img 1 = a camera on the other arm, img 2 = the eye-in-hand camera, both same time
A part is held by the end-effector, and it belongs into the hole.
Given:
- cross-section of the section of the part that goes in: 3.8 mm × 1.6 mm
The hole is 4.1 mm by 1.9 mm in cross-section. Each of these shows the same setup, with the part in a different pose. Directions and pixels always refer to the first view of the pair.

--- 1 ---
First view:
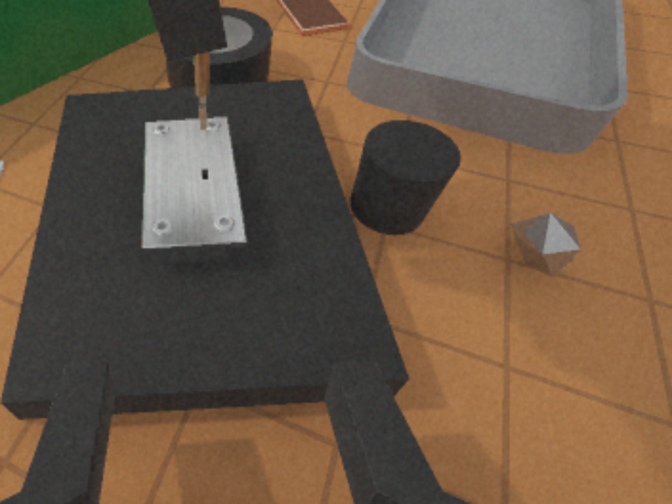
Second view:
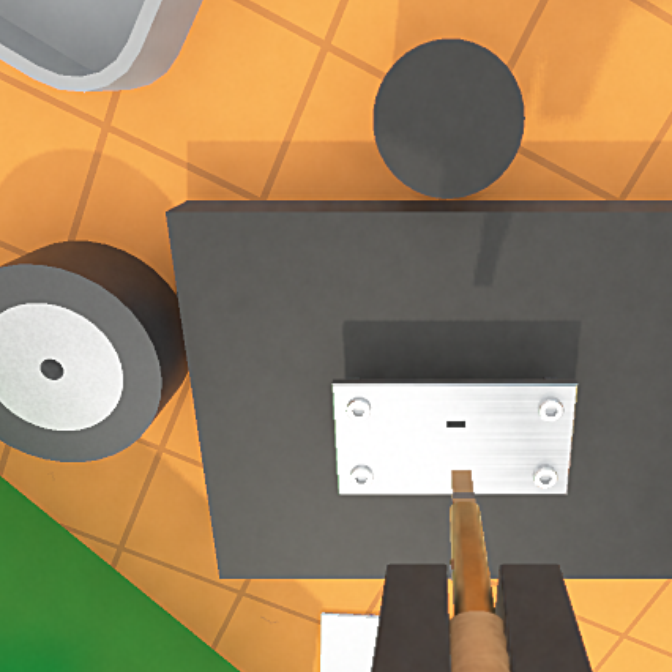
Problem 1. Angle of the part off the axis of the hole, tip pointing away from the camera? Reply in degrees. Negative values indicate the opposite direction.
0
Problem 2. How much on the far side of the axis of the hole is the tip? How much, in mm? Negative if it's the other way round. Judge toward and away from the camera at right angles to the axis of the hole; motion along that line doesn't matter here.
0.0
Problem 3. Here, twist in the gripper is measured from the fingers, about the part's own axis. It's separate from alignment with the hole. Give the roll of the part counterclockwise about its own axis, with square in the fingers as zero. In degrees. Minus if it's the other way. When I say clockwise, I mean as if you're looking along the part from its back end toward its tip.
0
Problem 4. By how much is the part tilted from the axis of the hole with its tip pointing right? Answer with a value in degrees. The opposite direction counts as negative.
0
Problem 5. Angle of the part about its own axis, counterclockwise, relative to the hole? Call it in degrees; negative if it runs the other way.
0
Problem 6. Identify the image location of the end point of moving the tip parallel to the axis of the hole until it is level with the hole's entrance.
(204, 174)

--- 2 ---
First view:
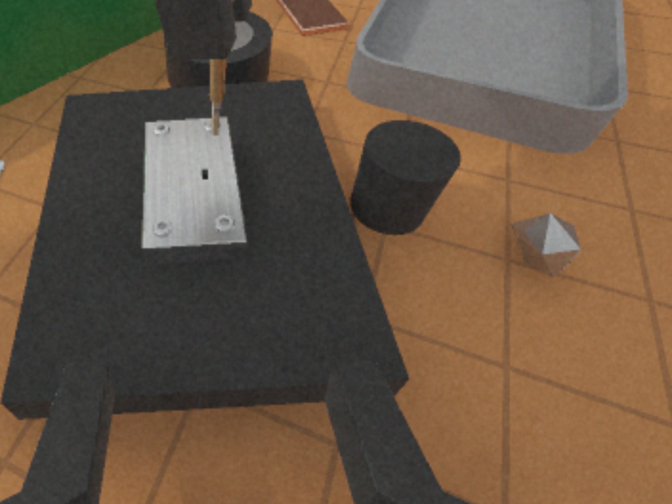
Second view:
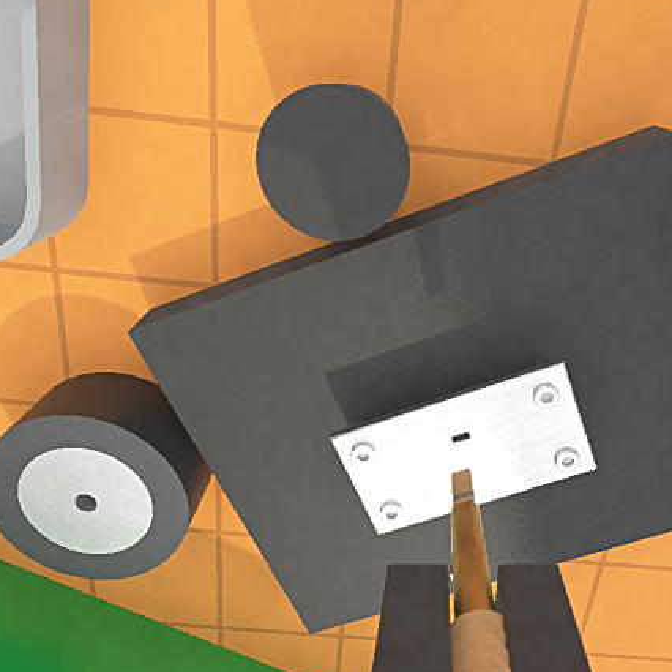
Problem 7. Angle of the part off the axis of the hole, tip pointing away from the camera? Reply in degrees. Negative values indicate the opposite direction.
0
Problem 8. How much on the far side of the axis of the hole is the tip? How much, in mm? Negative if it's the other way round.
0.3
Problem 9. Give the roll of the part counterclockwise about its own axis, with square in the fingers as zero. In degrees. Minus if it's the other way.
21
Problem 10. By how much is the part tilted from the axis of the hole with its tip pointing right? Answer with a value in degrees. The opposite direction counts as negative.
-2
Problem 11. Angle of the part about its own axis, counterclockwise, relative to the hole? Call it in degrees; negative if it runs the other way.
1
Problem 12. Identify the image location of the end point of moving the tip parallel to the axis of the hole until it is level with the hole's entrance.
(215, 173)

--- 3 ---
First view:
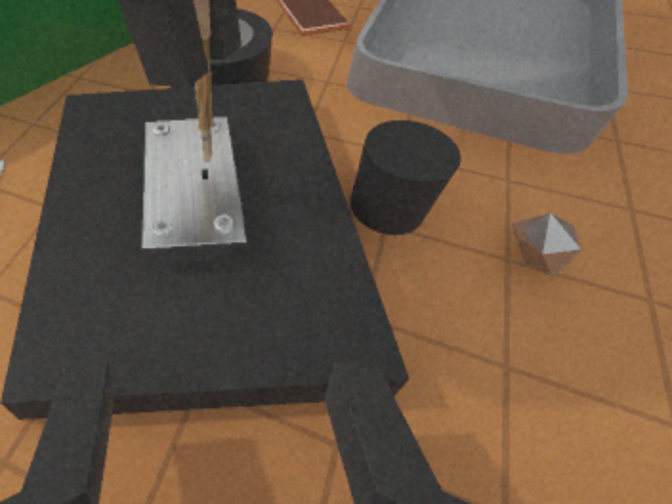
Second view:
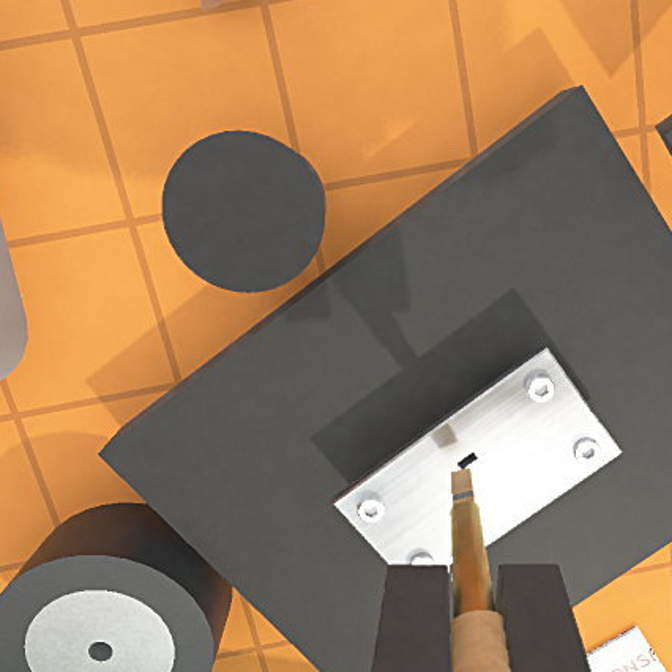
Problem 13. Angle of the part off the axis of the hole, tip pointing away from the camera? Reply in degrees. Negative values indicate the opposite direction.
-7
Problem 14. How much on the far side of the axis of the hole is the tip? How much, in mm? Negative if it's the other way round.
1.6
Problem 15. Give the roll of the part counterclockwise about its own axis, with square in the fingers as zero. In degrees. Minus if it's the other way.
17
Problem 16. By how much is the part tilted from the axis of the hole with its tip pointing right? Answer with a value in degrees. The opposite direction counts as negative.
2
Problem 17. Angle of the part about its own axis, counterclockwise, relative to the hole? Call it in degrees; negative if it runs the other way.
-19
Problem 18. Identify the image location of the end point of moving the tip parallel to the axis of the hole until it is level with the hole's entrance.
(208, 170)

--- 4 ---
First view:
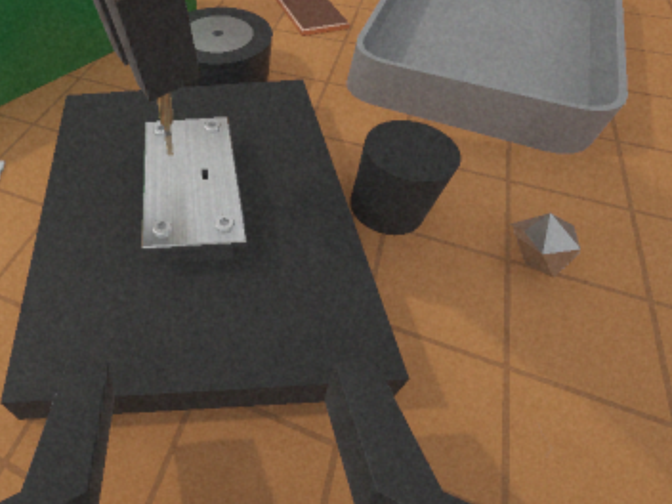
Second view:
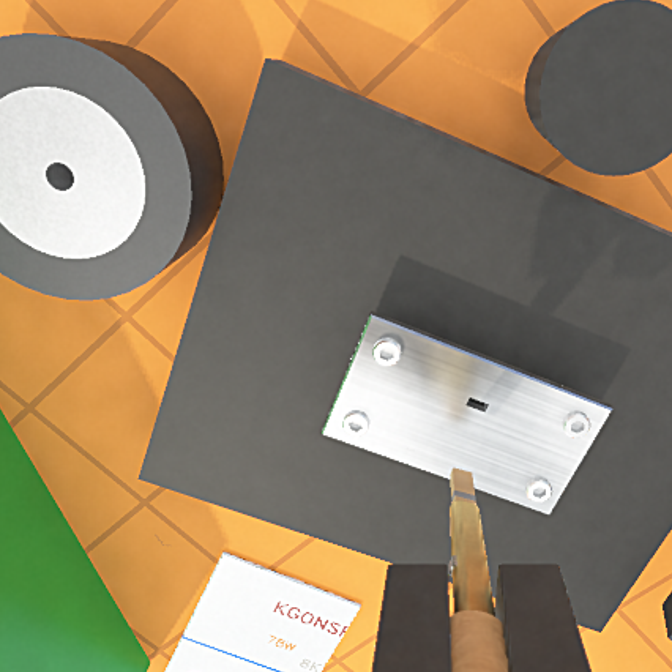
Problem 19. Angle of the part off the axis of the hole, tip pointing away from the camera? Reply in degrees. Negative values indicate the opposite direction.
0
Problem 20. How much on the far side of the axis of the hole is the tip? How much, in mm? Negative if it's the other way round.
-0.1
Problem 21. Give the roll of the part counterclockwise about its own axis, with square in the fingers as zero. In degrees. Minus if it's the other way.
-17
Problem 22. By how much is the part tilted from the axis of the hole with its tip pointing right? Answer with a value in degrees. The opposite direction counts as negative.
0
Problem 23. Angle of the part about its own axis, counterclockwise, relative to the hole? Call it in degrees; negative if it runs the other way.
5
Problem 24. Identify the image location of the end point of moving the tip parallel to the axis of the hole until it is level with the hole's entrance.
(172, 176)
